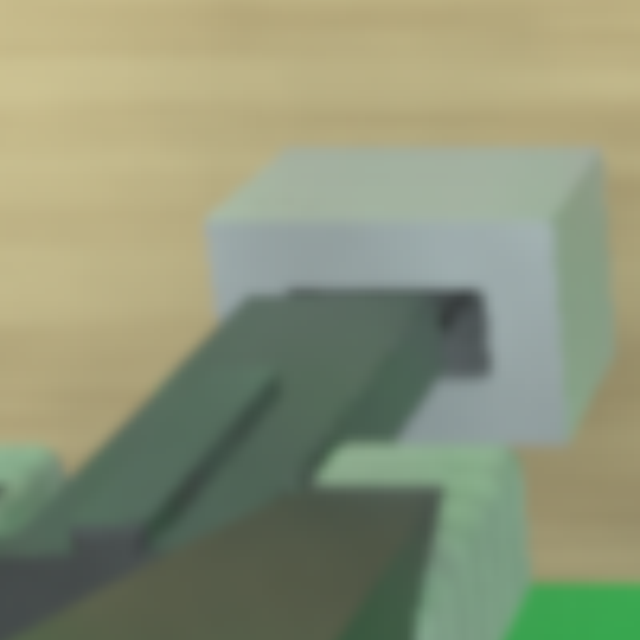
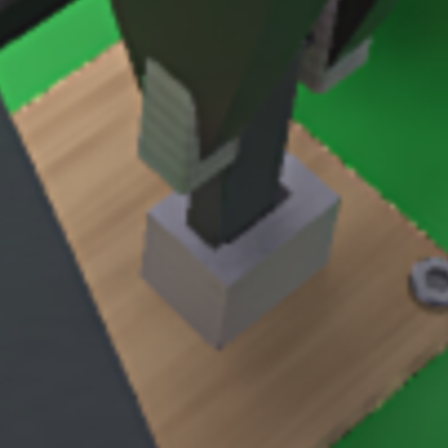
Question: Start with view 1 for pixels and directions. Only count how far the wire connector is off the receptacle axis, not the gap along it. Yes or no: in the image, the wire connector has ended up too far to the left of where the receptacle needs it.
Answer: Yes
